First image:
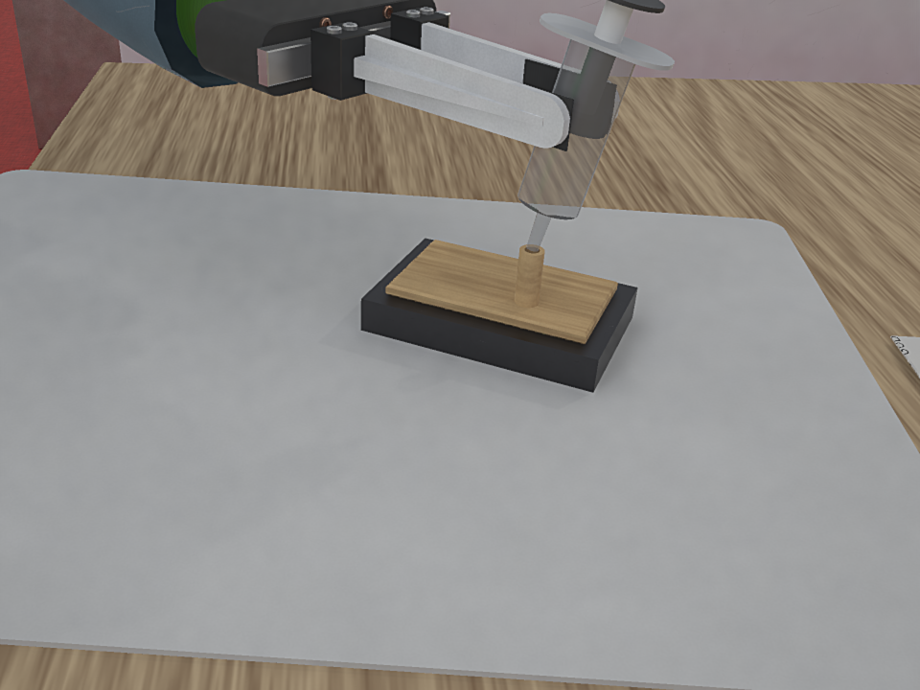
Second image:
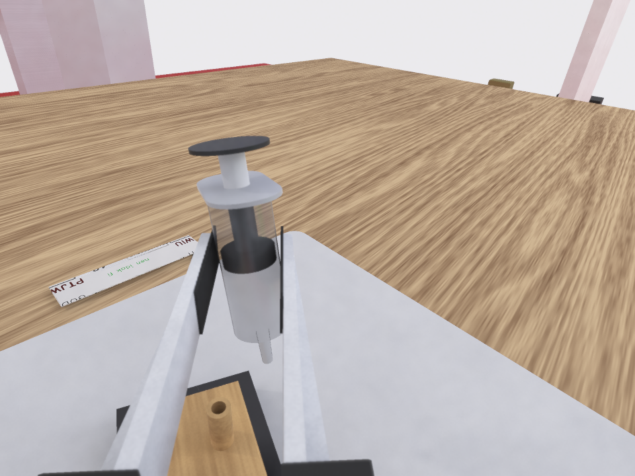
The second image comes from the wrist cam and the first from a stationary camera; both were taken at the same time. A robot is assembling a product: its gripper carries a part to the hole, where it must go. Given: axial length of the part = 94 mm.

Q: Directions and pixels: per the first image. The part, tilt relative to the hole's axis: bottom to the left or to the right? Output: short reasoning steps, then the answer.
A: Bottom at (532, 248)
50 mm back along its center line: (577, 121)
If it were straight, that would be at (547, 116)
The difference has a component of 31.3 px to the right
At about 2.94 px/mm, that's 31.3 / 2.94 = 10.6 mm
Its tail end leans asin(10.6 / 50) = 12° that way, so its bottom points to the left
Final answer: left
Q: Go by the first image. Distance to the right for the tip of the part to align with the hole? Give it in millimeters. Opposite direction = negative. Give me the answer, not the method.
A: 0.0
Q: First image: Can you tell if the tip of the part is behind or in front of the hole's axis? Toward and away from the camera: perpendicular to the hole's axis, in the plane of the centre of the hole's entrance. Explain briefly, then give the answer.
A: The first image: bottom at (532, 248), hole at (532, 249)
The second image: bottom at (267, 360), hole at (218, 407)
Let g be the gap along the axis, d the offset away from the first image's camera, and s the offset to the right in the first image
s ≈ 0.0 mm
In the first image it looks 0.5 mm out along the axis: 0.9 g + 0.44 d = 0.5
In the second image it looks 22.7 mm across the axis (right is positive): -0.93 d - 0.36 s = 22.7
Solving: g = 12.5 mm, d = -24.4 mm
Final answer: in front
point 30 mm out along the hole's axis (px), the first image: (540, 178)
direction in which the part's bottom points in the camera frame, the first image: [-0.27, 0.81, 0.52]
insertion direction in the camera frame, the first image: [-0.06, 0.84, 0.53]
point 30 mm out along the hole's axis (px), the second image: (212, 358)
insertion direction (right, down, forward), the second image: [-0.06, 0.85, 0.53]
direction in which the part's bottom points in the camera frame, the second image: [0.09, 0.92, 0.39]
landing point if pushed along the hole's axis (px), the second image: (267, 379)
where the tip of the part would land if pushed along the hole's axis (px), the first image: (528, 278)
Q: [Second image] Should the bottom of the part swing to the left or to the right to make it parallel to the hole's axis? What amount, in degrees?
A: 6° left
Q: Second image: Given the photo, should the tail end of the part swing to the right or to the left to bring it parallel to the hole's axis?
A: right
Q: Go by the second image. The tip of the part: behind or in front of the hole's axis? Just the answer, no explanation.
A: behind
